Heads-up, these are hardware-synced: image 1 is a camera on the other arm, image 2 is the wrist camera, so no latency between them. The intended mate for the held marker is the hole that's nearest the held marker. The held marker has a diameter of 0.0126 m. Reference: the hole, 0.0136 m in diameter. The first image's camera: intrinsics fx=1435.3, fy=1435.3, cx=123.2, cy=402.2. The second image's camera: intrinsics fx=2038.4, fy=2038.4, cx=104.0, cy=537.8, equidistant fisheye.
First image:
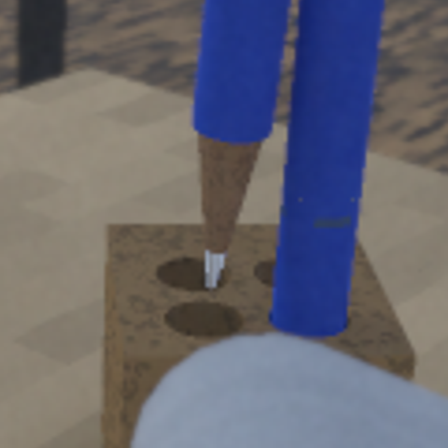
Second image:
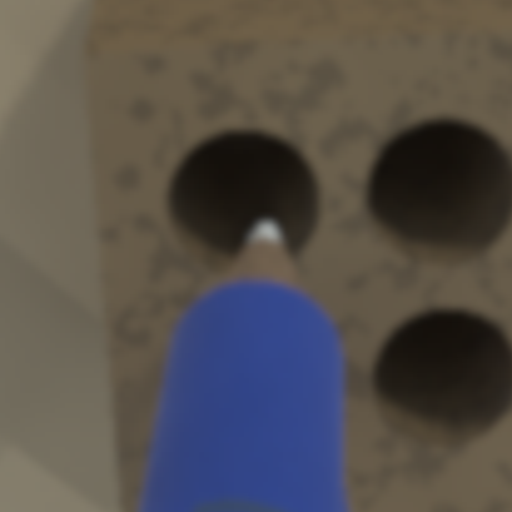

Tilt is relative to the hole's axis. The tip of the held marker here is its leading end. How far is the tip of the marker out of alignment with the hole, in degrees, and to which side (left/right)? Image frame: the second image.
5 degrees, right
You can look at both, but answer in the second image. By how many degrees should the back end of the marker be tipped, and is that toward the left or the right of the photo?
5°, toward the right.
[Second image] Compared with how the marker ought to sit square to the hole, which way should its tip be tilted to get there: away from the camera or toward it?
Away from the camera
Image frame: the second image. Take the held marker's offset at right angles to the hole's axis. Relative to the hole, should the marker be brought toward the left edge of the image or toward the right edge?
It should be brought toward the left edge.
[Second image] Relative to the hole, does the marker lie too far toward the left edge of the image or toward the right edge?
It lies too far toward the right edge.
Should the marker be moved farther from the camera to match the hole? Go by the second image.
No
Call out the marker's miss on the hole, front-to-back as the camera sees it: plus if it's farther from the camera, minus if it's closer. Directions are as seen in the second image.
+1 mm
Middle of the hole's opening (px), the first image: x=204, y=319
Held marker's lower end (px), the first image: x=211, y=286
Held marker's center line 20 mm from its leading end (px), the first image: x=225, y=176
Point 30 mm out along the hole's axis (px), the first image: x=215, y=147
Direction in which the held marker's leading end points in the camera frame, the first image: [-0.08, 0.82, 0.56]
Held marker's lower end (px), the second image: x=267, y=229
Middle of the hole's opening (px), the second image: x=244, y=203
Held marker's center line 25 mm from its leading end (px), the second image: x=257, y=342
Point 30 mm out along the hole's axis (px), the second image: x=258, y=315
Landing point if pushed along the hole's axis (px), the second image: x=264, y=212
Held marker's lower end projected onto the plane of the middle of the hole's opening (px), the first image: x=209, y=314
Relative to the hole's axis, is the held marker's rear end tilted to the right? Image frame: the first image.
Yes
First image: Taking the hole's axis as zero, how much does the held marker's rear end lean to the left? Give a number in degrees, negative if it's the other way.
-3
